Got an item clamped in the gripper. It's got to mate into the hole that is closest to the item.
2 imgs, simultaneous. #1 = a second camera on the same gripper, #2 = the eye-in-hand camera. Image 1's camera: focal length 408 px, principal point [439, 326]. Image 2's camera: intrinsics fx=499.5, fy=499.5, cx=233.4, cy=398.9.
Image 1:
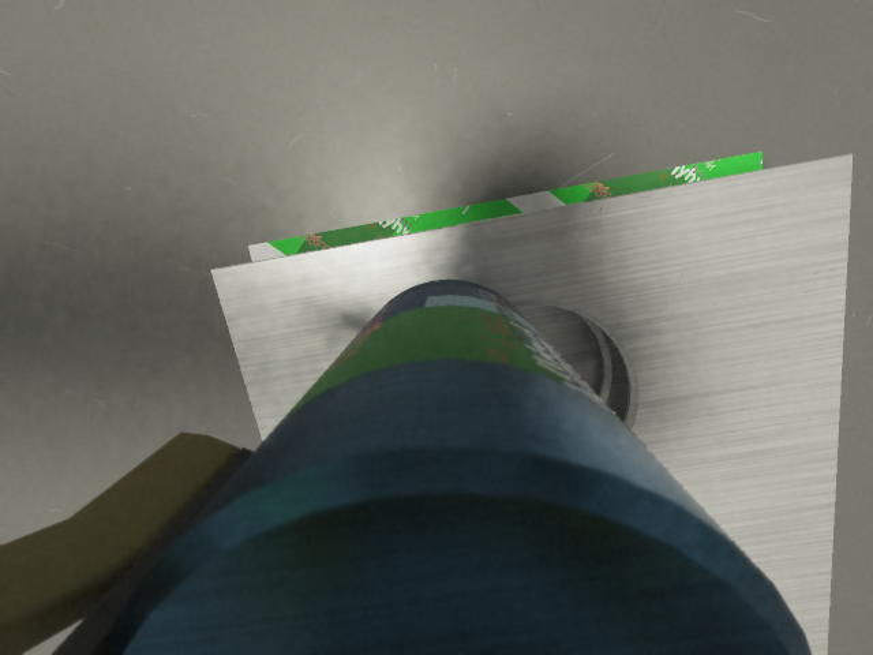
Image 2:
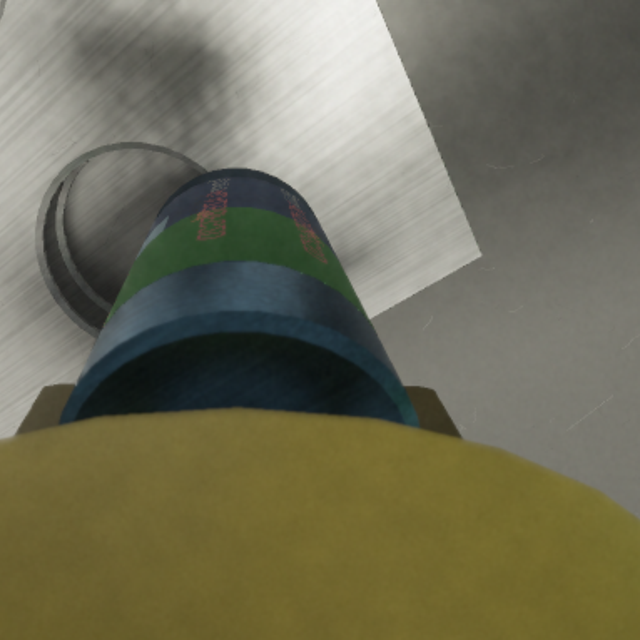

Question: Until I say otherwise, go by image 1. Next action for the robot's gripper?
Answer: Move the item 23.1 mm right and 20.9 mm away from the camera. Then guide it straight in.
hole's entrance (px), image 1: [532, 404]
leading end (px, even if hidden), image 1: [448, 367]
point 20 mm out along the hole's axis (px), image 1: [546, 432]
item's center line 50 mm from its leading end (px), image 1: [449, 443]
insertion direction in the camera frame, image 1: [0.01, -0.23, 0.97]
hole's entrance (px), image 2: [143, 260]
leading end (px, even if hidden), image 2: [236, 262]
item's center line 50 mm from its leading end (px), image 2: [236, 329]
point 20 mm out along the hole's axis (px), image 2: [132, 282]
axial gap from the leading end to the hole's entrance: 0.5 mm
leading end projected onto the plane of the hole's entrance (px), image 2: [236, 261]
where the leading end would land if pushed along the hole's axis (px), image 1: [448, 367]
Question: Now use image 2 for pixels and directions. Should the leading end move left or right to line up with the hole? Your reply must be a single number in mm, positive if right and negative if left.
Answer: -29.9
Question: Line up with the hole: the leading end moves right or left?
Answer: left
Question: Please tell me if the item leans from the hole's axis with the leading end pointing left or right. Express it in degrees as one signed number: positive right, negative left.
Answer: -1
